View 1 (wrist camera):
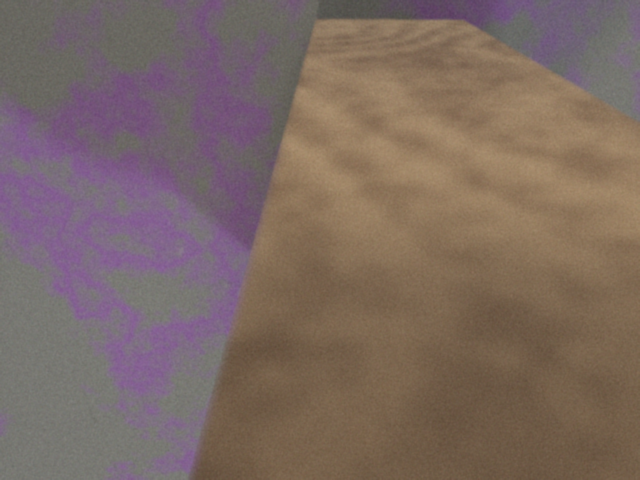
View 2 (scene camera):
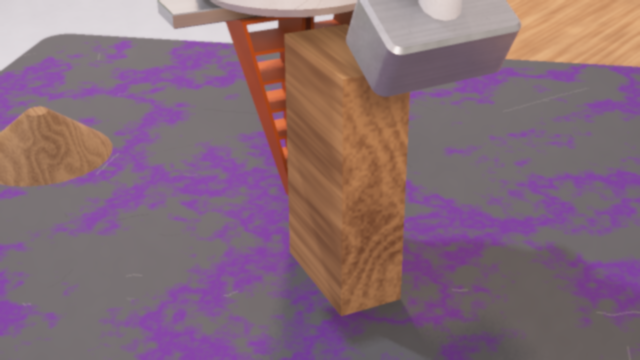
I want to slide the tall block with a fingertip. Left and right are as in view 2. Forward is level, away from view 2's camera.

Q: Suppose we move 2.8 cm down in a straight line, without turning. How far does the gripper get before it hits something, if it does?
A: About 0.9 cm
